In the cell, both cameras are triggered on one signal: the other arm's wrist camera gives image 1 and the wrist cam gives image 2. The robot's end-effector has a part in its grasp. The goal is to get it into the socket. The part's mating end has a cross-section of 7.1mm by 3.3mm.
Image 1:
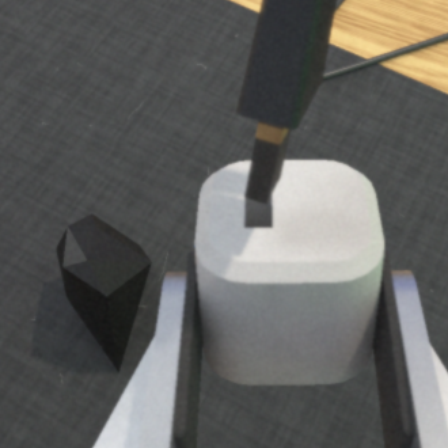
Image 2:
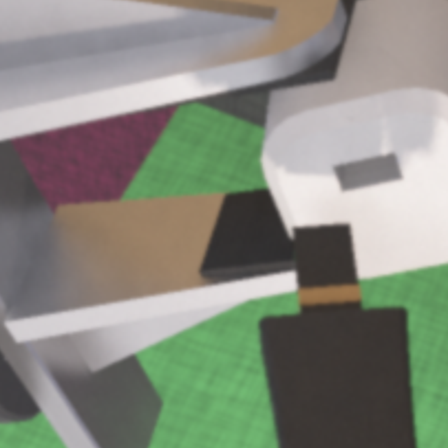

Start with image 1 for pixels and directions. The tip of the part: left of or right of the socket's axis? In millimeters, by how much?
right, 0.6 mm
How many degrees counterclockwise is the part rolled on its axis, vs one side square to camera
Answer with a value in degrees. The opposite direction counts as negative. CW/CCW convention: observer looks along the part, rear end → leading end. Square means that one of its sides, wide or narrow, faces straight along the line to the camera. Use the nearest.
-10
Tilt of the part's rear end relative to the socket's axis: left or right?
right
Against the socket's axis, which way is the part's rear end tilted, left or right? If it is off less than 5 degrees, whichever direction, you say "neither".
right
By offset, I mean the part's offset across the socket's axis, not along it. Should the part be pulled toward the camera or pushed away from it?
pushed
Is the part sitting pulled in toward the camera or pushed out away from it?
Pulled in toward the camera, 5.9 mm.
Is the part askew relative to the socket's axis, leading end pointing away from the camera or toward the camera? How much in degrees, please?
toward, 5 degrees
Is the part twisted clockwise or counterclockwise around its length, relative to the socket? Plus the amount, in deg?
clockwise, 17 degrees
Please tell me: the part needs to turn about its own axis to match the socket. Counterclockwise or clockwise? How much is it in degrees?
counterclockwise, 17 degrees
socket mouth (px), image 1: (258, 209)
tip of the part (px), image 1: (262, 188)
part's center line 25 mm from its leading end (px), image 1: (296, 25)
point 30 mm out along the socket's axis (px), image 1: (256, 36)
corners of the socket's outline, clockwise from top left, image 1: (245, 192), (272, 192), (272, 227), (244, 227)
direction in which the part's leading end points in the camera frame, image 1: [-0.17, 0.84, 0.51]
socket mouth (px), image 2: (368, 173)
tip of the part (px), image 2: (321, 233)
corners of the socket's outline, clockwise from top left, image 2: (332, 166), (394, 152), (403, 179), (342, 192)
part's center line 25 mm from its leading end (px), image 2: (341, 403)
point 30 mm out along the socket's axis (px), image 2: (362, 342)
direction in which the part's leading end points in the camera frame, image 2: [-0.09, -0.80, 0.59]
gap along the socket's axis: 9.1 mm
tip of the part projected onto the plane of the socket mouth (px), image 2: (324, 186)
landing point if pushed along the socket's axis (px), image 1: (262, 236)
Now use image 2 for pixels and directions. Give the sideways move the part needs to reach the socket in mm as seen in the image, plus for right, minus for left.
+5.3 mm
